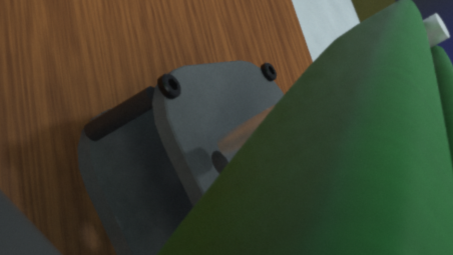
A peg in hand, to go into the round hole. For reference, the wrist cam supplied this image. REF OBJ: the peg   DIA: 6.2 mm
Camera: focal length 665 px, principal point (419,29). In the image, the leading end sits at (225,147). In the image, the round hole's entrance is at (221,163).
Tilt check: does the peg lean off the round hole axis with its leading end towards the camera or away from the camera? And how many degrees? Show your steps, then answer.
Leading end at (225,147)
50 mm back along its center line: (404,46)
If it were straight, that would be at (404,46)
The difference has a component of 0.0 px away from the camera
At about 0.93 px/mm, that's 0.0 / 0.93 = 0.0 mm
Its rear end leans asin(0.0 / 50) = 0° that way
Answer: 0°

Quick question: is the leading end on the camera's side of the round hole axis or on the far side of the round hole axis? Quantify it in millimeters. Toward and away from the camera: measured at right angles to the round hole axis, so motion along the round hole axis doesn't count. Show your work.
Leading end at (225,147), round hole at (221,163)
Gap along the axis ≈ 4.7 mm
Pushed straight in, it lands at (210,155)
Its miss has a component of 6.0 px towards the camera
Scale that way ≈ 2.21 px/mm
Offset = 6.0 / 2.21 = 2.7 mm
Answer: camera's side, 2.7 mm
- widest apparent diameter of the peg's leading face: 26 px
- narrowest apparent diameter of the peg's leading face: 13 px
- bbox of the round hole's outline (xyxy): [211, 150, 230, 176]
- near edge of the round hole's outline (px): (214,167)
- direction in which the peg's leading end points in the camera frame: [-0.86, 0.48, 0.18]
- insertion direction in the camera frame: [-0.86, 0.48, 0.18]
